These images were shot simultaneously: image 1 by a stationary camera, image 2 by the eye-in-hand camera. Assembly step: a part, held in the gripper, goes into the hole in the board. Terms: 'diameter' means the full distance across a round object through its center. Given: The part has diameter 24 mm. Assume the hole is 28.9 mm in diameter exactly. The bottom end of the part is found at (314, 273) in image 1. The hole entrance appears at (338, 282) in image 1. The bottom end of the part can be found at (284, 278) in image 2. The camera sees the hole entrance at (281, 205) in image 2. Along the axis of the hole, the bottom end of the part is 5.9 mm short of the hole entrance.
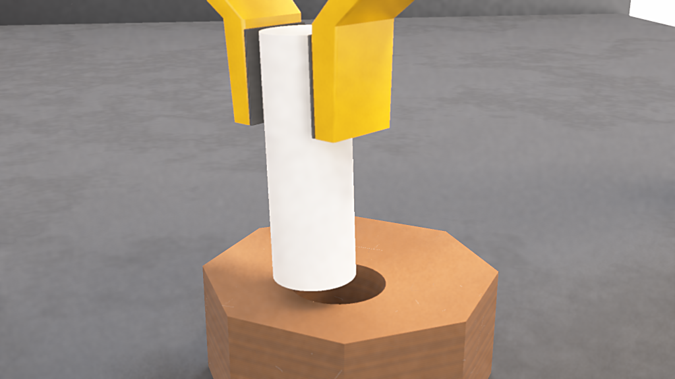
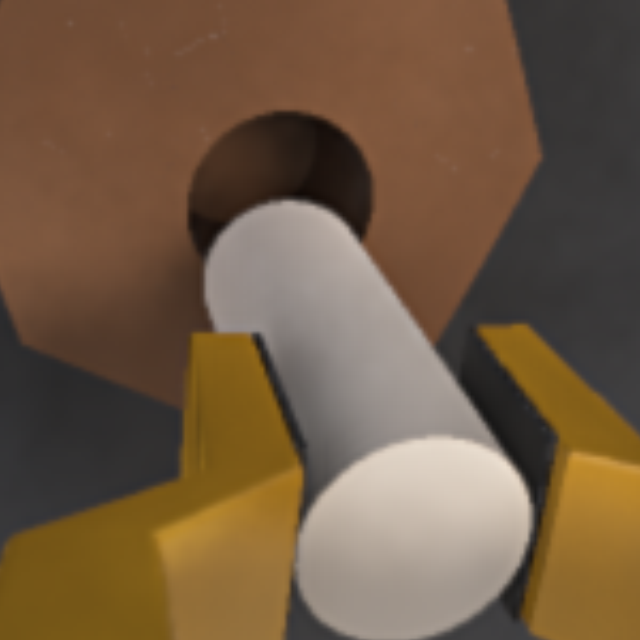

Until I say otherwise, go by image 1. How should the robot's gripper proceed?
Move the part 0.7 cm right and 0.6 cm away from the camera. Then push it straight in.
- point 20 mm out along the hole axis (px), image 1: (338, 220)
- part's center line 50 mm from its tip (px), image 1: (307, 104)
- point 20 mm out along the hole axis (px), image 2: (315, 251)
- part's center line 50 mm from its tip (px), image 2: (367, 445)
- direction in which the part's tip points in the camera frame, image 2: [0.00, -0.29, 0.96]
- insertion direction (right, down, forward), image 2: [-0.04, -0.29, 0.96]
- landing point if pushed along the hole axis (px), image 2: (275, 264)
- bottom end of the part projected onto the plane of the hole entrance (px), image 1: (314, 291)
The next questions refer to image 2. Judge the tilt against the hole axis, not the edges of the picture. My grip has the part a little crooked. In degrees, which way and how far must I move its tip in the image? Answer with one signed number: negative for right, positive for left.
2°
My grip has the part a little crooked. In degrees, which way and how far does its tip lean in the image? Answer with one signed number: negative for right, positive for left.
-2°
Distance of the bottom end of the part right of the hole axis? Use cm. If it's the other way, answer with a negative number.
0.0
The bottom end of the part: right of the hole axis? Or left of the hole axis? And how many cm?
0.0 cm
